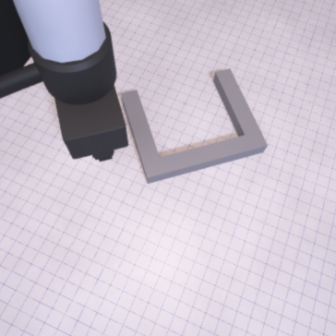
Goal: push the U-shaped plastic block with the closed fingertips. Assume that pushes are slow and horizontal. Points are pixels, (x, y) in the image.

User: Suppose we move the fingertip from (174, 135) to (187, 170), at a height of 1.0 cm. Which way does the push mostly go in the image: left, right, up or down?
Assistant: down

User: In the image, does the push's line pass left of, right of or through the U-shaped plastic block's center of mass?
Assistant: Left of it

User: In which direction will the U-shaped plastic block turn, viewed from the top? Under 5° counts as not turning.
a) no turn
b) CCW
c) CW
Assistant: b
